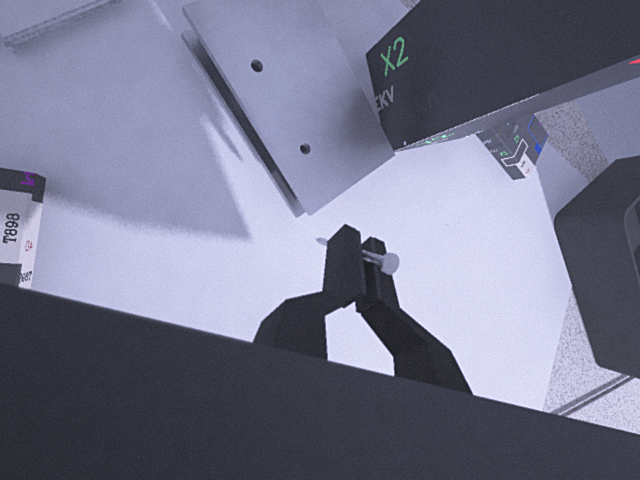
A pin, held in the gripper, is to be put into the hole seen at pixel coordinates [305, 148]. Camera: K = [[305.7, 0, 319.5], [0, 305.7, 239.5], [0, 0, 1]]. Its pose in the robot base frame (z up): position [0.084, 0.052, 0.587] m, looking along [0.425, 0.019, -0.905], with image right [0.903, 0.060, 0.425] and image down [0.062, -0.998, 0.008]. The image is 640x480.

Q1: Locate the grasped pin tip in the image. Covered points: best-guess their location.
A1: (315, 239)
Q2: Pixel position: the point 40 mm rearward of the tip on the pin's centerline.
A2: (390, 263)
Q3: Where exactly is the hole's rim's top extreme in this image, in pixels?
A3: (303, 142)
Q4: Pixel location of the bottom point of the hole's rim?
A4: (307, 154)
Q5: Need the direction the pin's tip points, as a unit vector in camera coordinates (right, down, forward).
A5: [-0.48, -0.16, 0.86]
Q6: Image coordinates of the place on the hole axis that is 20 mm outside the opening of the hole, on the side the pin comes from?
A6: (330, 131)
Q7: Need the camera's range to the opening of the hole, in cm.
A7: 11.7 cm
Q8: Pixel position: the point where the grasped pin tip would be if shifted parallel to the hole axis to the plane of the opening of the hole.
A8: (312, 239)
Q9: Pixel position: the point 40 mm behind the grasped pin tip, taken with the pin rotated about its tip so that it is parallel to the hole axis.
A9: (382, 240)
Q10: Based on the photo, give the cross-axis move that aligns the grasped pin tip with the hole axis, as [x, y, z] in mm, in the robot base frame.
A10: [-5.2, 32.9, 0.0]
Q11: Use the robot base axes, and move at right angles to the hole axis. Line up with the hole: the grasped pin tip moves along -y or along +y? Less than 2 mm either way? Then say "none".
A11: +y
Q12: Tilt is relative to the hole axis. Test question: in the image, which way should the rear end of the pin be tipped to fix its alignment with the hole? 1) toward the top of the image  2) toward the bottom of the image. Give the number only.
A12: 1
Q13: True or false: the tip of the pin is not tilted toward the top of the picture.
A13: False
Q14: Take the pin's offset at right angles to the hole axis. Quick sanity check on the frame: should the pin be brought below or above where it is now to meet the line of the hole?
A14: Above
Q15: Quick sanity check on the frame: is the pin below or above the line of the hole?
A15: Below
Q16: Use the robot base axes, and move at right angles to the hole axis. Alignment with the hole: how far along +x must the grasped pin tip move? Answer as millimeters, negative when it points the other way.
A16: -5.2
